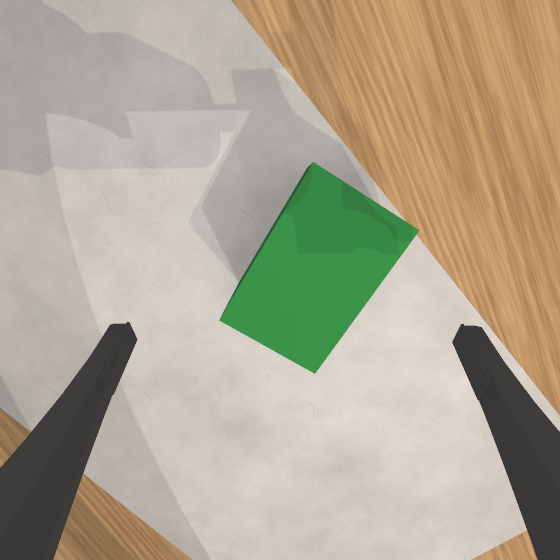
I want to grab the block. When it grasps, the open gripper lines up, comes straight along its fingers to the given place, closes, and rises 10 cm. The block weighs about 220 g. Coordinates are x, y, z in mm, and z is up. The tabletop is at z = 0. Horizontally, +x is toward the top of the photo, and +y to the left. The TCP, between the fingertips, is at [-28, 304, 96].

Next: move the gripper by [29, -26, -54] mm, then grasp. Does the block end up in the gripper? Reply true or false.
true

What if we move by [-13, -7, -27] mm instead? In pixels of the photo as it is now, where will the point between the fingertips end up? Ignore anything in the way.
[309, 333]

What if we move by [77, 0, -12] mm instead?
[294, 83]
